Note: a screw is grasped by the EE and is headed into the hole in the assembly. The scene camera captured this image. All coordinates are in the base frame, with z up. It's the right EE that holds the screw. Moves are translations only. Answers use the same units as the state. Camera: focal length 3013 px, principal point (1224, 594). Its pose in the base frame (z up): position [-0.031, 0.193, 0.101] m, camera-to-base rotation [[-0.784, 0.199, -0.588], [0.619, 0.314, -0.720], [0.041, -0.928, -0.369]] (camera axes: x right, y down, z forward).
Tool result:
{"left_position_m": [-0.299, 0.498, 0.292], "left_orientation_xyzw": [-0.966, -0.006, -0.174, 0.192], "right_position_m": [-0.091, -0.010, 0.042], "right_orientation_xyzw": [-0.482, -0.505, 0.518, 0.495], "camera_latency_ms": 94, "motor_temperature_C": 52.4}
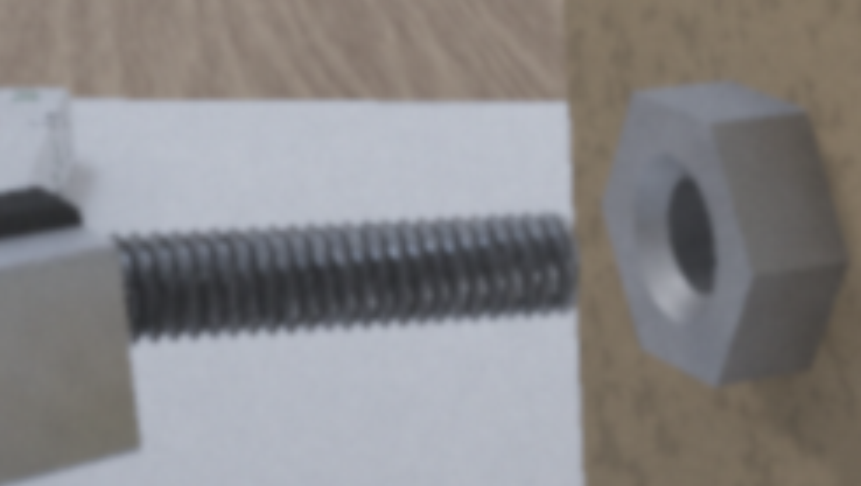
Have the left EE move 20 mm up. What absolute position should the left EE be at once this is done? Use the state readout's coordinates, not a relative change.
[-0.299, 0.498, 0.312]
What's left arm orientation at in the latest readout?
[-0.966, -0.006, -0.174, 0.192]
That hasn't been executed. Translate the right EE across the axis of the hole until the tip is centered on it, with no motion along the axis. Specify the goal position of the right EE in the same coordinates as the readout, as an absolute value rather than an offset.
[-0.091, -0.009, 0.043]
